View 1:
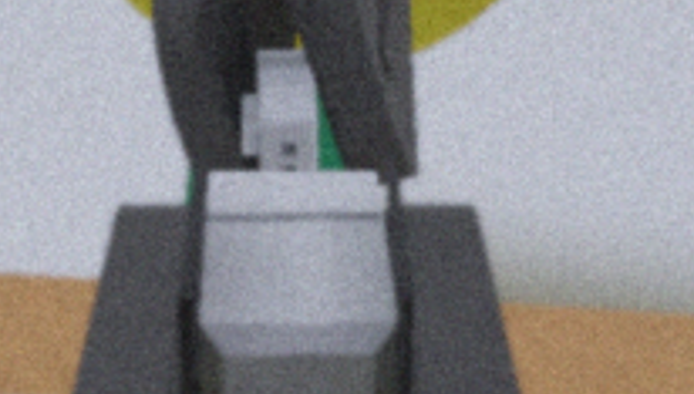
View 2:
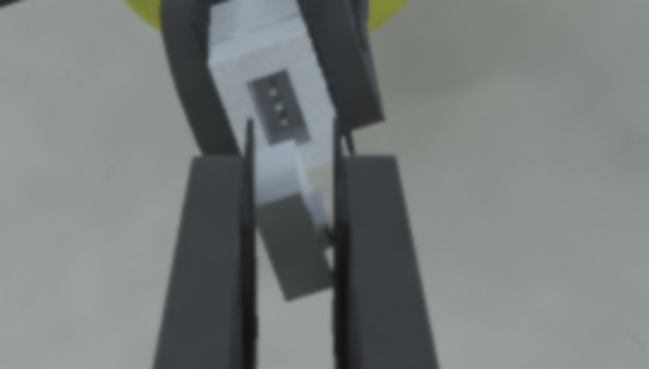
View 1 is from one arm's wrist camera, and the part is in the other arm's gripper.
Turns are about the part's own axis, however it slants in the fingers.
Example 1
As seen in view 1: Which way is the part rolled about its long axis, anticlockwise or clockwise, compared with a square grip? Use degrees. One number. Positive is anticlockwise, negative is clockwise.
-18
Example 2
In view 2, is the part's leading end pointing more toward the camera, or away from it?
Away
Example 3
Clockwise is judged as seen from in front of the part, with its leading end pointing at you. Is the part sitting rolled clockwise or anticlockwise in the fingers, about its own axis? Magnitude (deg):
Clockwise, 18°
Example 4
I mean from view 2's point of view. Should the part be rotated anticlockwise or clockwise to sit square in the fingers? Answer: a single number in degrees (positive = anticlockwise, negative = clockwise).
-18
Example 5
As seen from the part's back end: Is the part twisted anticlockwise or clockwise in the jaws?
Anticlockwise
